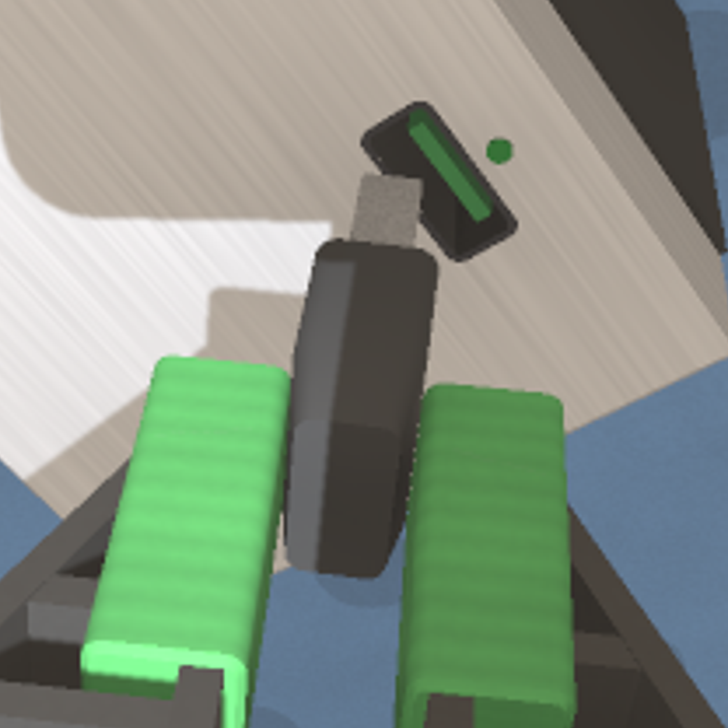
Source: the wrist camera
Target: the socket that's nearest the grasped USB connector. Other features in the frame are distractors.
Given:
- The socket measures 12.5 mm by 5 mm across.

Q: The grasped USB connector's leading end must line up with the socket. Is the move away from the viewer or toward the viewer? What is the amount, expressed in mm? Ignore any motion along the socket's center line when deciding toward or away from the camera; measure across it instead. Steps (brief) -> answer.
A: Tip at (385, 242), socket at (440, 184)
Gap along the axis ≈ 4.6 mm
Pushed straight in, it lands at (388, 210)
Its miss has a component of 29.6 px away from the viewer
Scale that way ≈ 11.29 px/mm
Offset = 29.6 / 11.29 = 2.6 mm
Answer: 2.6 mm toward

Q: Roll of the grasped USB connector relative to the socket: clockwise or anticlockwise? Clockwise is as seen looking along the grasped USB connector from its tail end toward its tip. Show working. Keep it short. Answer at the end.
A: Across its tip, its midline runs from (355, 238) to (414, 245)
Matched to the socket, that would run from (361, 255) to (409, 229)
So it's rolled about 40° clockwise
Answer: Clockwise

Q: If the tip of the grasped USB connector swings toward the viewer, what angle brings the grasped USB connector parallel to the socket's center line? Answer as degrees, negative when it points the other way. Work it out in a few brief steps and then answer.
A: If it were straight, the grasped USB connector would be seen about 33° from end-on
It's seen about 34° from end-on
Its tail end leans 34 - 33 = 1° away from the viewer, so its tip points toward the viewer
Answer: -1

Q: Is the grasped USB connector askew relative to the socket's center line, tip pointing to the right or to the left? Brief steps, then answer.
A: Tip at (385, 242)
20 mm back along its center line: (356, 409)
If it were straight, that would be at (369, 403)
The difference has a component of 12.7 px to the left
At about 14.89 px/mm, that's 12.7 / 14.89 = 0.9 mm
Its tail end leans asin(0.9 / 20) = 3° that way, so its tip points to the right
Answer: Right

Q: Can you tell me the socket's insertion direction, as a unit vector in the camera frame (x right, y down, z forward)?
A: [0.11, -0.66, 0.75]

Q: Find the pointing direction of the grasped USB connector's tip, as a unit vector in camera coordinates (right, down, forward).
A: [0.16, -0.67, 0.72]

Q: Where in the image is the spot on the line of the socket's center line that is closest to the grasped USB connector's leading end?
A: (438, 215)

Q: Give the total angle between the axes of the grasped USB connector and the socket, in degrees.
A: 3
